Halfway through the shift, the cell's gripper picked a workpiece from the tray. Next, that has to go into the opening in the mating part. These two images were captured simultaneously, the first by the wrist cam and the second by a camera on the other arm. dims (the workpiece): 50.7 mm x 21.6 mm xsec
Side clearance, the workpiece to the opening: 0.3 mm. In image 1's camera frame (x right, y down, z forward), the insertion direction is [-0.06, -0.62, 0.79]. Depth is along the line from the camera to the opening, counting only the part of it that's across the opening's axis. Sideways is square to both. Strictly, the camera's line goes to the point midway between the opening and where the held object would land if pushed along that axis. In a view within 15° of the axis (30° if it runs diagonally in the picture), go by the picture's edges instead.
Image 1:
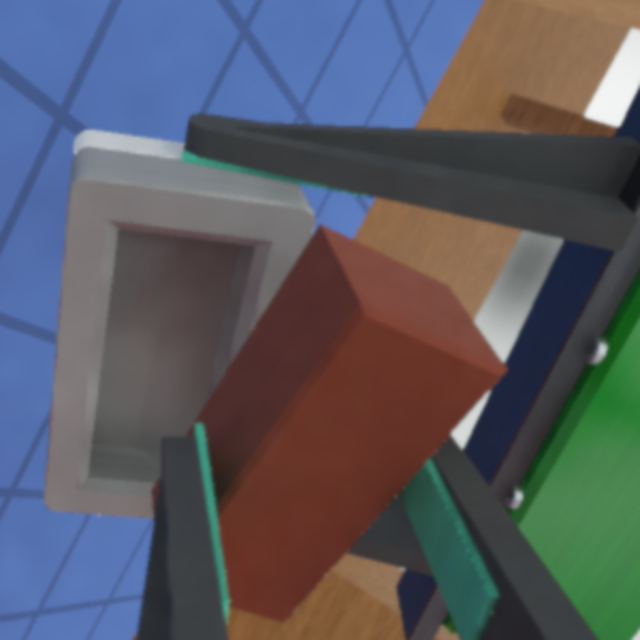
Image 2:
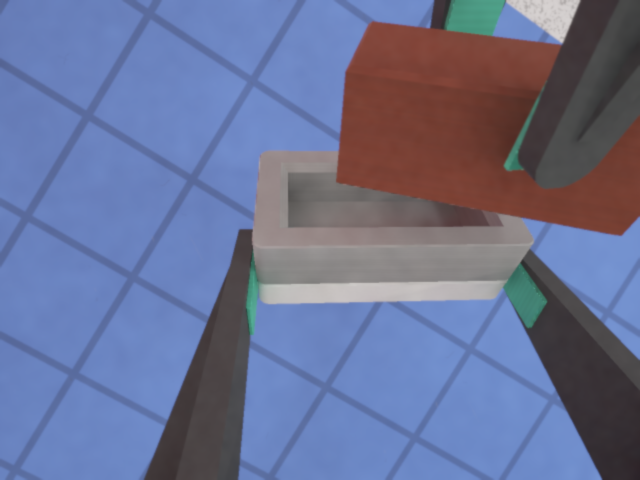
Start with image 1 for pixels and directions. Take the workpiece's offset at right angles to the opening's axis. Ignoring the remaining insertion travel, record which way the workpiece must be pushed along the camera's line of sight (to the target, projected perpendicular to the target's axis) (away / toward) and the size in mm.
Away, 4.9 mm
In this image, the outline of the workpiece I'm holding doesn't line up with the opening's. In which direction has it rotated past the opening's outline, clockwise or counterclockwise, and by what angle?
Clockwise, 17.5°.
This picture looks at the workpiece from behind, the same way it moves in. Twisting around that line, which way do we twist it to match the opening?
Counterclockwise.
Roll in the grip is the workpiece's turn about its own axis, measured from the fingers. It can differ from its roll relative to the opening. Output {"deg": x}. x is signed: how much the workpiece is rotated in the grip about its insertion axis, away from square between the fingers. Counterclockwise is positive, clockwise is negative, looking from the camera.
{"deg": -25.2}
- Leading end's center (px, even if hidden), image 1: (286,392)
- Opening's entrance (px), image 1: (163,379)
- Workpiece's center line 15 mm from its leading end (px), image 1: (306,455)
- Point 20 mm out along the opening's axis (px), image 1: (170,449)
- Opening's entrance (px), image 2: (384,192)
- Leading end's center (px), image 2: (468,176)
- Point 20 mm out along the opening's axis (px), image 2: (400,123)
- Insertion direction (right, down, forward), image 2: [-0.05, 0.68, 0.73]
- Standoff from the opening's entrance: 18.0 mm
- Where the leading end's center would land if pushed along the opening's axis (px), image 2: (443,236)
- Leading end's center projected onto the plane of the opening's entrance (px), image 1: (268,333)
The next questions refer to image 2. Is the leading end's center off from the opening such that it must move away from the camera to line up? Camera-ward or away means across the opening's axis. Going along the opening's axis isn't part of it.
Yes
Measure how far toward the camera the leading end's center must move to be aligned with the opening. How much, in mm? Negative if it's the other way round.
-10.3
